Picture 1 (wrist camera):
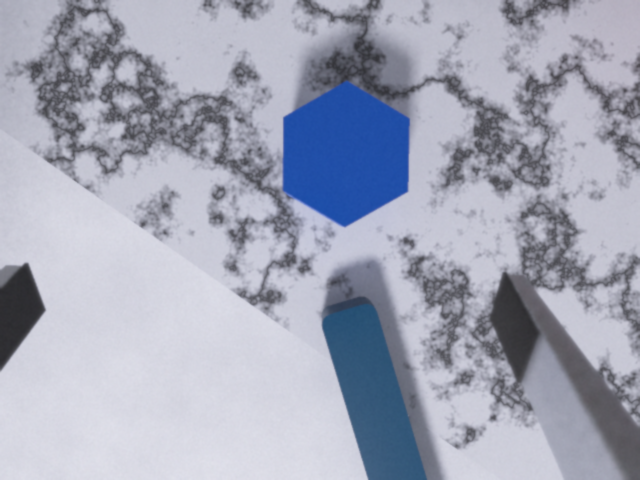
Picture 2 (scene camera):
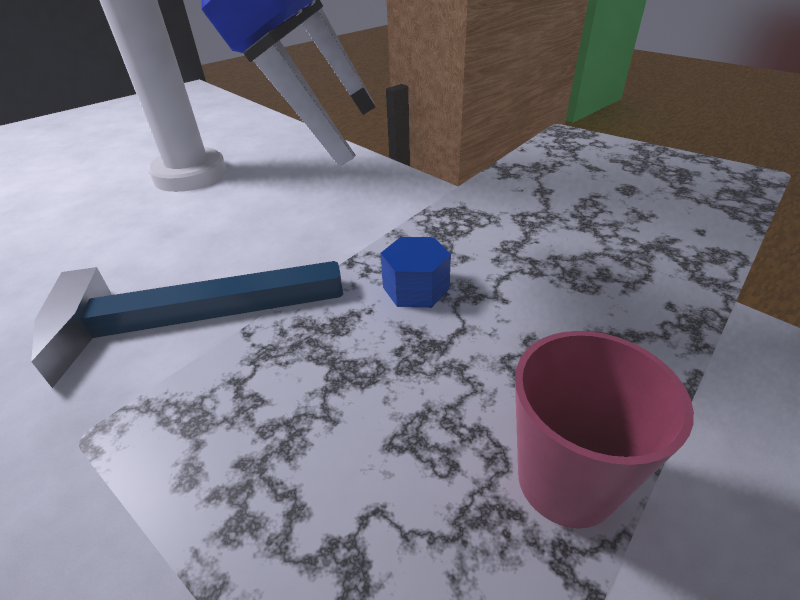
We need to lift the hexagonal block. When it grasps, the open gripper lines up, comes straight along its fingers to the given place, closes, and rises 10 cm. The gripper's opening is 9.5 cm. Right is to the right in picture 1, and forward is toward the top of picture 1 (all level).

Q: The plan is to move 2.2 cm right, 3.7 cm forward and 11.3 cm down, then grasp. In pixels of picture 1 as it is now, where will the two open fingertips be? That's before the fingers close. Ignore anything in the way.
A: (236, 167) and (450, 172)

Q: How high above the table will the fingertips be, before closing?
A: 1.4 cm

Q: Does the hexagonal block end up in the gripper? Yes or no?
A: Yes
